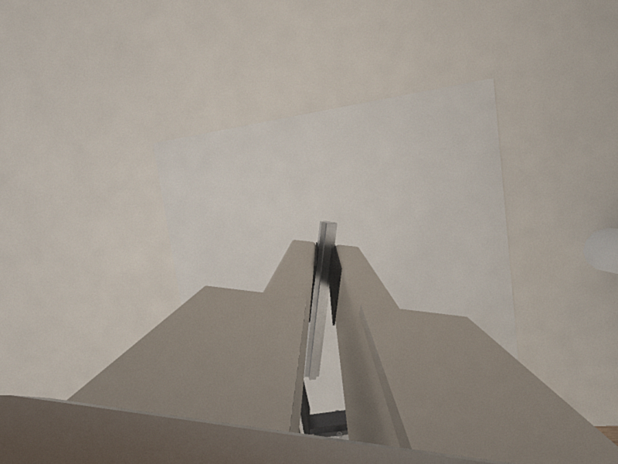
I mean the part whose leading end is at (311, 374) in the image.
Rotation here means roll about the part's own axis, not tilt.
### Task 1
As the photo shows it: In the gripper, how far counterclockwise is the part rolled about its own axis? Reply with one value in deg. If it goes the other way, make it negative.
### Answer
13.5
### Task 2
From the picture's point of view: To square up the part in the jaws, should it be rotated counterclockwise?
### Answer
no
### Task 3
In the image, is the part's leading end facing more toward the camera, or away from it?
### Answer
away
